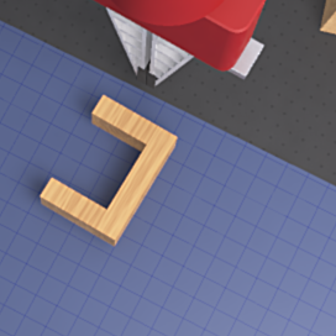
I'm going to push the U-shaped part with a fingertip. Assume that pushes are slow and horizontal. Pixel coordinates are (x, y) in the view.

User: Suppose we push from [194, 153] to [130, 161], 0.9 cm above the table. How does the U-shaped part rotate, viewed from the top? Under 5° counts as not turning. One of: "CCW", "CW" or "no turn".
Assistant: CCW
